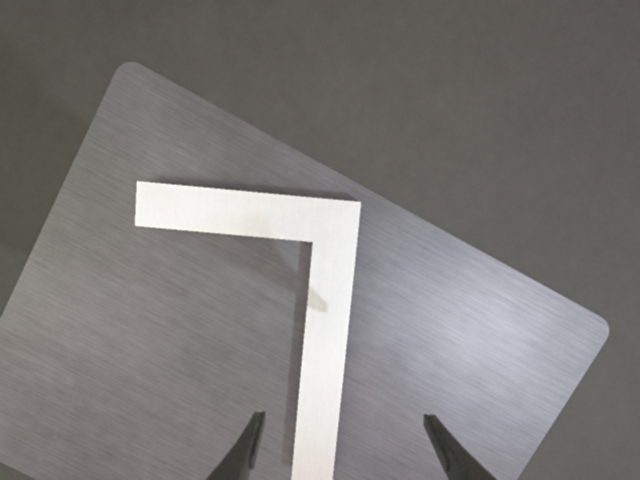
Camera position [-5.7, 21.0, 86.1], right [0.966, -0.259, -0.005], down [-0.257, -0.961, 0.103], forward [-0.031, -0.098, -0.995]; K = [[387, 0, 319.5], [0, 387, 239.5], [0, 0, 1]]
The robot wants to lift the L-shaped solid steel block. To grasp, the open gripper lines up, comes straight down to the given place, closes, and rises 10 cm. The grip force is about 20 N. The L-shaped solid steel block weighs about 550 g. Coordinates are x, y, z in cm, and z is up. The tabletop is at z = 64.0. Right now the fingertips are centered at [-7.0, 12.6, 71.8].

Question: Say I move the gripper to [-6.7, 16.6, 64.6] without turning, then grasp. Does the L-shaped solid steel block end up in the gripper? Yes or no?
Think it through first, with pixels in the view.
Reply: Open fingertips: [270, 280] and [379, 281]
Their height above the table: 0.6 cm
Way in: clear.
The fingers overlap it by 0.5 cm from their tips.
Width at the pads: 2.3 cm
Once gripped, the pads press on it head-on.
Weight: about 550 g
Center of mass: [289, 295], 2.5 cm horizontally from the middle of where it's gripped
The pads can hold that.
Answer: Yes

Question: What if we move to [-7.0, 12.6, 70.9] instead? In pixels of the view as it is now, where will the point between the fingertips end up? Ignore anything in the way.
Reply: [343, 405]

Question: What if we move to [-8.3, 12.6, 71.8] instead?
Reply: [313, 425]
